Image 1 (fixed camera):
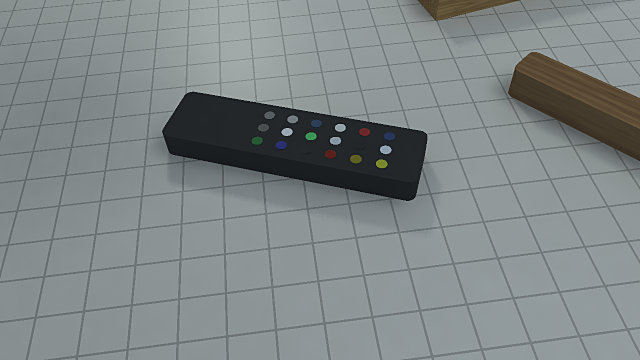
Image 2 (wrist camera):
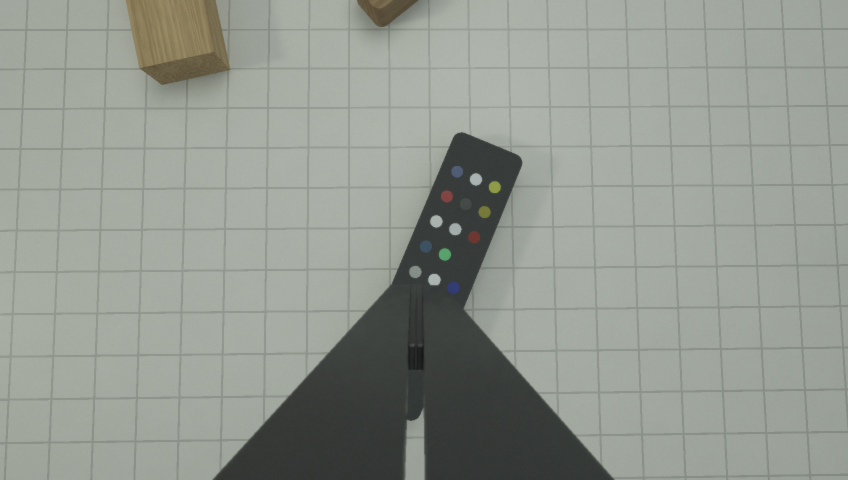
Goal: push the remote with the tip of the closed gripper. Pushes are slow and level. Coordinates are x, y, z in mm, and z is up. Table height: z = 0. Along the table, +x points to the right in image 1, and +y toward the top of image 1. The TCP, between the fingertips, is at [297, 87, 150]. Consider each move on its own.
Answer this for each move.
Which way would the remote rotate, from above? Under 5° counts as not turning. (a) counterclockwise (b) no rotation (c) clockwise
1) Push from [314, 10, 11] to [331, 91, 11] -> a
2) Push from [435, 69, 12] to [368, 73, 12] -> b
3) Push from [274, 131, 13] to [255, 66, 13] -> a
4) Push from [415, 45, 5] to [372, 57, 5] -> b
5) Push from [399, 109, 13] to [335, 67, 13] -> c
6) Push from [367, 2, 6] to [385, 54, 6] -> a
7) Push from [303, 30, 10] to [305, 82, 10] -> b
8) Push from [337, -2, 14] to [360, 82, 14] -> a
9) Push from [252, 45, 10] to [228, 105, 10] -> c
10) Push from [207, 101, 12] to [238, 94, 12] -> b
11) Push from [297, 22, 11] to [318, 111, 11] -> a
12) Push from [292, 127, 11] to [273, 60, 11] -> a
